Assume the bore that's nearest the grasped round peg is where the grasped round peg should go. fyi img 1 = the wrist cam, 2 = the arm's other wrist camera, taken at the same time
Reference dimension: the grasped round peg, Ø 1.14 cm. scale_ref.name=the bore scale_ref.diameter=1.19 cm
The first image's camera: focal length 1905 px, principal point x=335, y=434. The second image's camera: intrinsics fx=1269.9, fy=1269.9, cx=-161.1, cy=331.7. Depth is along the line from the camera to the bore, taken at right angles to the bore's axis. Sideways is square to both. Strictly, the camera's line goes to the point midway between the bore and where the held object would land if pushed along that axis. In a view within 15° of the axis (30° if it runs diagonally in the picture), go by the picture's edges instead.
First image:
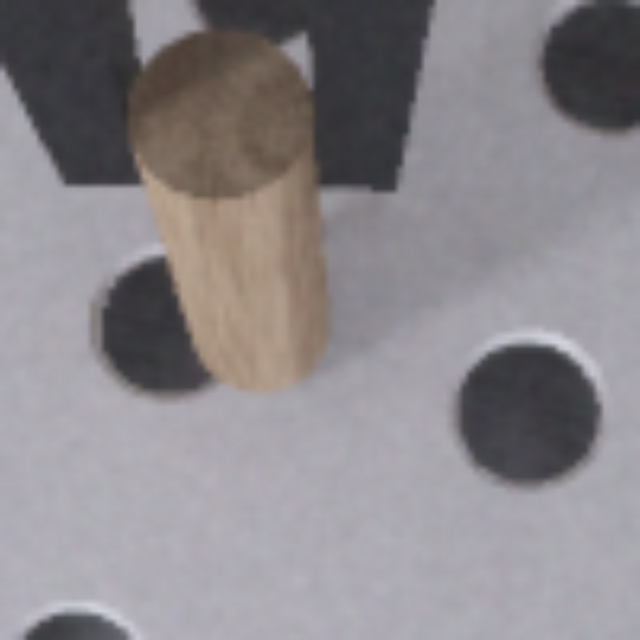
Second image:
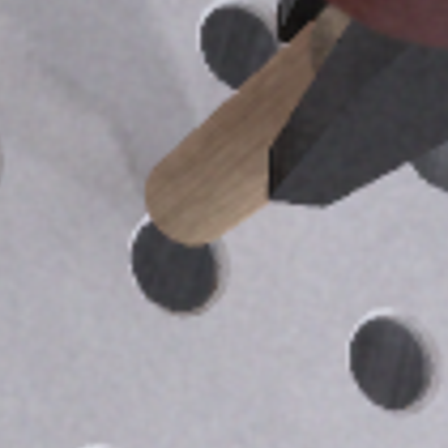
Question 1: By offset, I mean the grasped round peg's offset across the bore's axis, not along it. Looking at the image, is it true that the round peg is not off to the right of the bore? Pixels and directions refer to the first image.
No
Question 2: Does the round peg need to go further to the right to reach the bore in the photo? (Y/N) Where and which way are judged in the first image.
N
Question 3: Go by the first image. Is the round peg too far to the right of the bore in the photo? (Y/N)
Y
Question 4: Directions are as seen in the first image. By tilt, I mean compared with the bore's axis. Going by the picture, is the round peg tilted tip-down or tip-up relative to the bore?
tip-down
